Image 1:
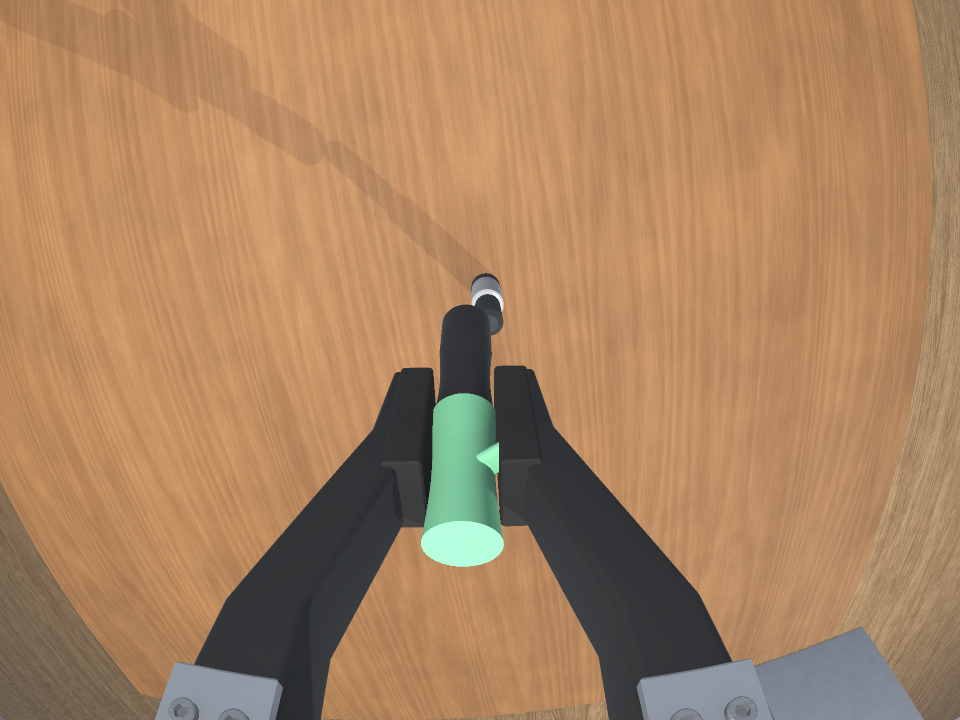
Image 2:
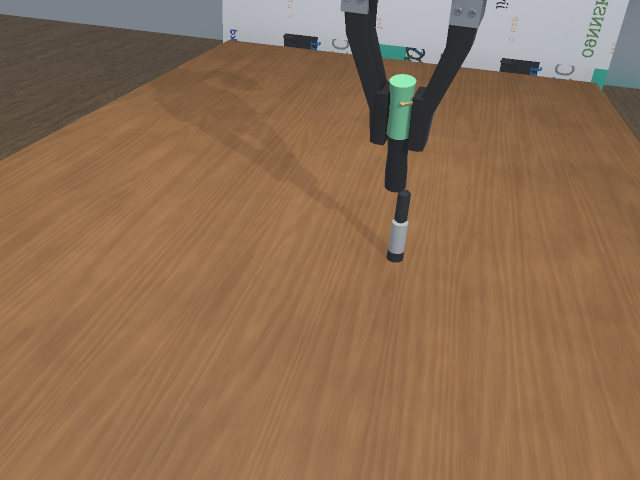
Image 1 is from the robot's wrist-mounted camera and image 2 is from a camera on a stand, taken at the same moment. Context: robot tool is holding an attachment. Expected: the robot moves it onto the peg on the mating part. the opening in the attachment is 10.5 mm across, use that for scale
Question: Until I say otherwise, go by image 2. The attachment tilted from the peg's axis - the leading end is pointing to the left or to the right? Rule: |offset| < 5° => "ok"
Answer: ok
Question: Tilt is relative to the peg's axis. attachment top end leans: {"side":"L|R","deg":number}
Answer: {"side":"L","deg":3}
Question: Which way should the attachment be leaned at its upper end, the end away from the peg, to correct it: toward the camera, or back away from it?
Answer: Back away from it
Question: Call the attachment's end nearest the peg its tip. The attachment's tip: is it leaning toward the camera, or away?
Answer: away
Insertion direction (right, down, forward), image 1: [-0.01, -0.35, 0.94]
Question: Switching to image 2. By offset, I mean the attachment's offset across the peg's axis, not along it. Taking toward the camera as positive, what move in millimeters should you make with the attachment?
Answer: 1.8 mm
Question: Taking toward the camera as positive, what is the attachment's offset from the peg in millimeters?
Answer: -1.8 mm
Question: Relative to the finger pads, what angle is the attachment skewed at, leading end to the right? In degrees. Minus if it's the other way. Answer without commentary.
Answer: 0
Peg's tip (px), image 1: (489, 323)
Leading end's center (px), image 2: (395, 185)
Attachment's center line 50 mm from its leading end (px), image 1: (464, 427)
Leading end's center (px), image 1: (466, 325)
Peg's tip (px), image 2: (404, 191)
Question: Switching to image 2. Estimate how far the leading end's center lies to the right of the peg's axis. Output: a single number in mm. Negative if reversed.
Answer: -7.6
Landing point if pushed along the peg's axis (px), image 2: (394, 188)
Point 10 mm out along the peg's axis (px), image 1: (490, 332)
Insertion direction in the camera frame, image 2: [-0.06, 0.87, 0.50]
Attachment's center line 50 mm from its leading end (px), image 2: (399, 128)
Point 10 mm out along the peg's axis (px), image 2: (406, 178)
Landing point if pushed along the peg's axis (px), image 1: (466, 323)
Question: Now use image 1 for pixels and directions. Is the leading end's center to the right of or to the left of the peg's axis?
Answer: Left
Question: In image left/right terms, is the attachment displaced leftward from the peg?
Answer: Yes
